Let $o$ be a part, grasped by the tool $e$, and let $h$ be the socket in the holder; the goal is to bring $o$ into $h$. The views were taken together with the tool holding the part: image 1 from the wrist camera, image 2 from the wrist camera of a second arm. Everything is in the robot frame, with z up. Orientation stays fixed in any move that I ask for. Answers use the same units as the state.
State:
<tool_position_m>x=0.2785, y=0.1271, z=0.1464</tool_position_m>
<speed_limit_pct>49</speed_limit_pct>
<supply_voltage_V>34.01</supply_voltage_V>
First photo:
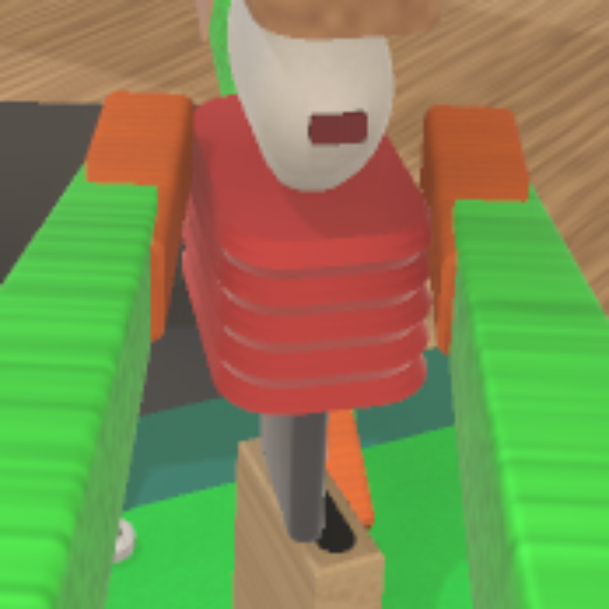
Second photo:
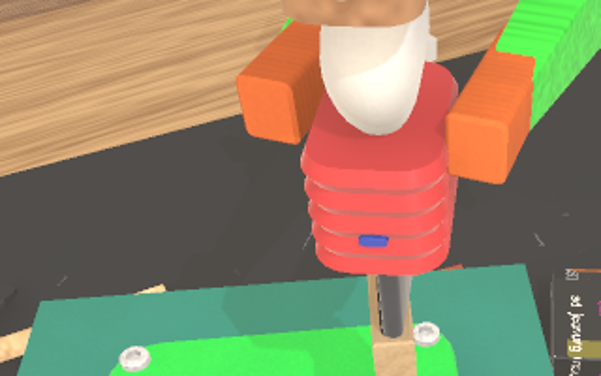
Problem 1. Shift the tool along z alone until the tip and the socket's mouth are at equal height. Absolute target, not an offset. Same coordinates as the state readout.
x=0.2785, y=0.1271, z=0.1462

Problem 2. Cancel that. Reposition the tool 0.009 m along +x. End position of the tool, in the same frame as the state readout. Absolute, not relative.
x=0.2875, y=0.1271, z=0.1464
